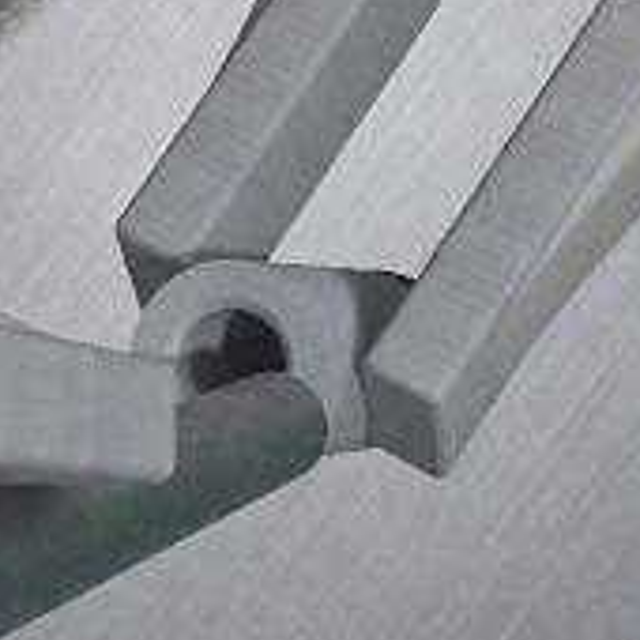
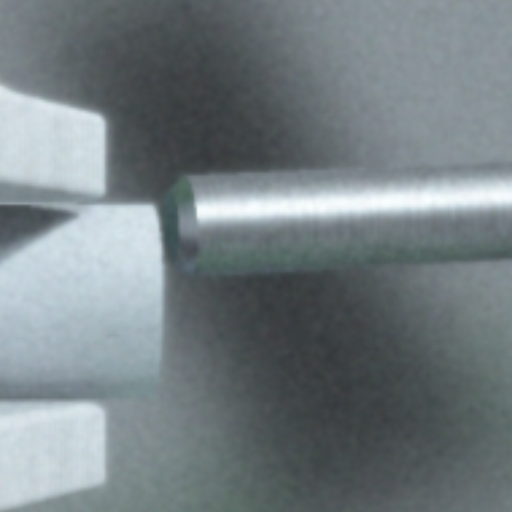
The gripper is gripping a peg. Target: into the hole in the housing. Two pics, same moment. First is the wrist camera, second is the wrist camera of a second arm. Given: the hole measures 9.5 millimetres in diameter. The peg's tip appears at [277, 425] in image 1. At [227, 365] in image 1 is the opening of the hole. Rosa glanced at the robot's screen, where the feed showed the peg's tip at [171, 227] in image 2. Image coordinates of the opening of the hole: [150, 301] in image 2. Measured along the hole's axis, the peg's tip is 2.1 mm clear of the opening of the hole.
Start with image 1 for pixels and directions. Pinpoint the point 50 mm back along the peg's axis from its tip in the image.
[45, 534]
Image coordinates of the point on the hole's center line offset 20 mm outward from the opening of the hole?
[142, 368]
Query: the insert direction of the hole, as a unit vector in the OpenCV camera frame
[0.41, -0.08, 0.91]
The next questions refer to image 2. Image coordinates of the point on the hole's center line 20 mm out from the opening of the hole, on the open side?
[373, 301]
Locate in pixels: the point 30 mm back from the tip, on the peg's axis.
[488, 211]
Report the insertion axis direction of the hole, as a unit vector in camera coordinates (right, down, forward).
[-1.00, 0.00, -0.04]
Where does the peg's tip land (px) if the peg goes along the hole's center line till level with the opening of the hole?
[148, 227]
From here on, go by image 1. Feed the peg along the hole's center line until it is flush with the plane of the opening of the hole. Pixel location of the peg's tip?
[285, 424]
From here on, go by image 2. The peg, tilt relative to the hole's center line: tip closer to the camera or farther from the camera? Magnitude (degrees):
closer, 5°
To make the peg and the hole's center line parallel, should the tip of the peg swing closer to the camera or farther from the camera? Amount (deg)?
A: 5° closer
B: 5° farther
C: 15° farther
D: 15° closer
B
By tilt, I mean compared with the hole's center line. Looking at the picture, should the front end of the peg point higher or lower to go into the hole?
higher
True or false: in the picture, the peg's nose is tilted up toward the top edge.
False
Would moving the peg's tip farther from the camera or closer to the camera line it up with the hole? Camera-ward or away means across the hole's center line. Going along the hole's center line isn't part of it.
closer
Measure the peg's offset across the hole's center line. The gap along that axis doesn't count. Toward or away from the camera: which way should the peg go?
Toward the camera
